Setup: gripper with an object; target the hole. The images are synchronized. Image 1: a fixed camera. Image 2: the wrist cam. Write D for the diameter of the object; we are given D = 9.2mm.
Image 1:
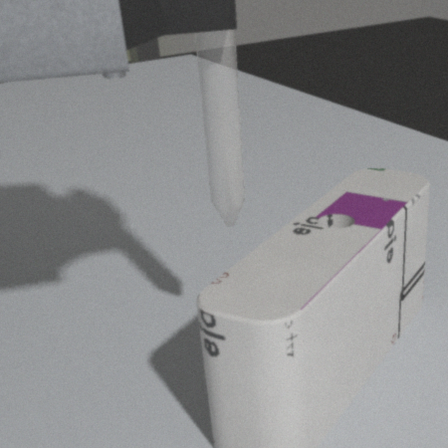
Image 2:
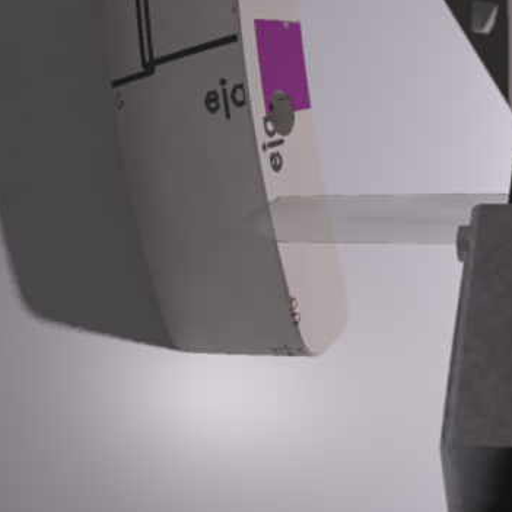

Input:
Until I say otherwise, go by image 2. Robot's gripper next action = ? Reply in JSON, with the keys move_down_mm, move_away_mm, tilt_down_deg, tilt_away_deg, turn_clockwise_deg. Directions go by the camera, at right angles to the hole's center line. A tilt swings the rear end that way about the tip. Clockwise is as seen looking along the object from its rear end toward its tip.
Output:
{"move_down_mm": -21.6, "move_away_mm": 21.4, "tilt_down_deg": -5, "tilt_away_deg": -5, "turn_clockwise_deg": 0}
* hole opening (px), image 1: (336, 221)
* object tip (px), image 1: (230, 224)
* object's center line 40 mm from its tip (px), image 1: (218, 80)
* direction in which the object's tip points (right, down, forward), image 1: [-0.04, 0.76, 0.65]
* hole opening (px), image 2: (282, 113)
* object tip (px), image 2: (248, 219)
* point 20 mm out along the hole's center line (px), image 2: (355, 100)
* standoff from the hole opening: 2.3 mm
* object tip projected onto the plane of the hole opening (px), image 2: (239, 220)
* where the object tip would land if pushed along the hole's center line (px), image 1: (230, 232)

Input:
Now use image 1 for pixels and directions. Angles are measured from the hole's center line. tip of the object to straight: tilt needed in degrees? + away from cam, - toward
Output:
-7°

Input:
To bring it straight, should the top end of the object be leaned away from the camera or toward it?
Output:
Lean it 7 degrees away from the camera.
